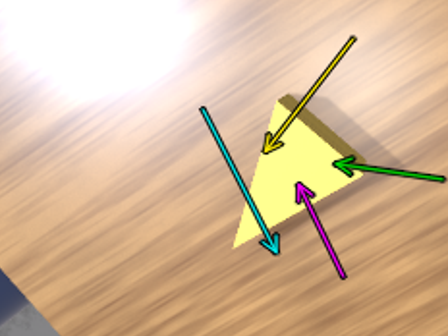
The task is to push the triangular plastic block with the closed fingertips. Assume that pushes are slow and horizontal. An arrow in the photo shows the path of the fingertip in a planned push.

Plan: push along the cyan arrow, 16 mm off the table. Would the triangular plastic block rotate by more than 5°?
Yes
